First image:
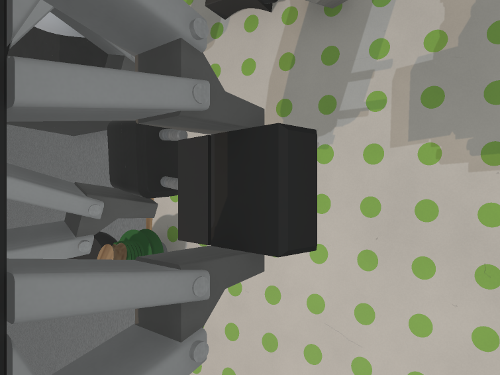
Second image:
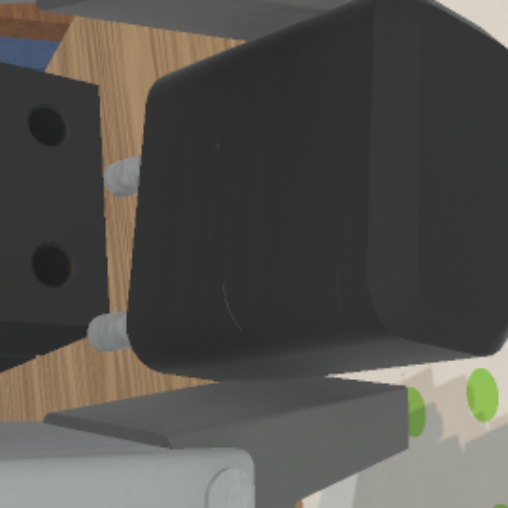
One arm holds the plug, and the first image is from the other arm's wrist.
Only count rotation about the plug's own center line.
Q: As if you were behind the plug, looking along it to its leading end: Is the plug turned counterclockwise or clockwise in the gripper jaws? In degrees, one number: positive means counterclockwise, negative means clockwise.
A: -14.3
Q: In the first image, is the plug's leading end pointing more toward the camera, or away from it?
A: toward
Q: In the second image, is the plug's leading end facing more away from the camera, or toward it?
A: away
